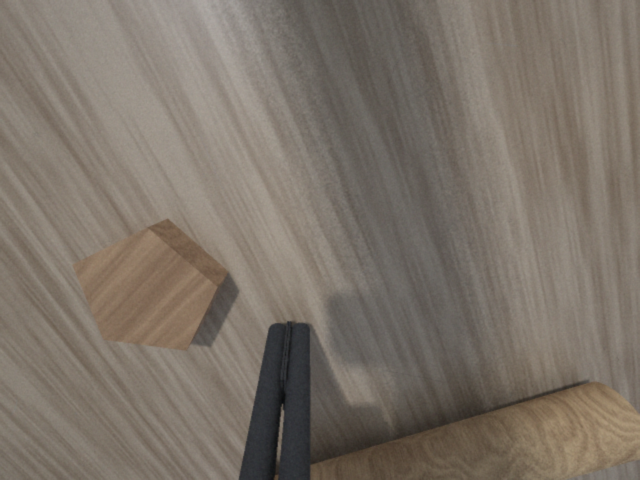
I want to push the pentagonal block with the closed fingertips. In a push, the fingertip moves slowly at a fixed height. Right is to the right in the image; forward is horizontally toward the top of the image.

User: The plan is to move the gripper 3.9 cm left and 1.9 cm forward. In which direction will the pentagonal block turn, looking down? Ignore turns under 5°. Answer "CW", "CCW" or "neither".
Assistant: neither
